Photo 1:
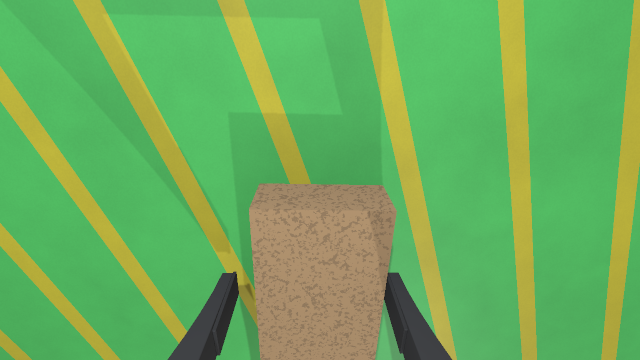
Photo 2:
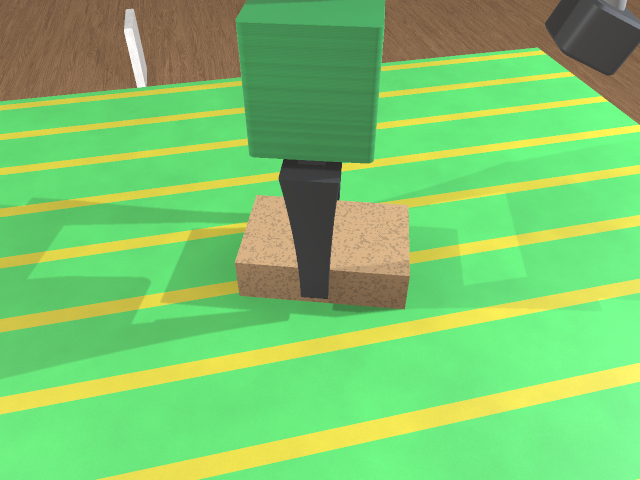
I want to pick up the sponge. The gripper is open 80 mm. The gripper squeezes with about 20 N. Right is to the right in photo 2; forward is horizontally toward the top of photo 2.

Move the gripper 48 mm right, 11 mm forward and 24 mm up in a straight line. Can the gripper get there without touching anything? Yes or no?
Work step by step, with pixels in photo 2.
Path of the gripper's tip: [322, 244] to [399, 202]
Height above the table: 14 mm to 38 mm
After 10 mm, a finger hits the sponge at [344, 271].
Answer: No
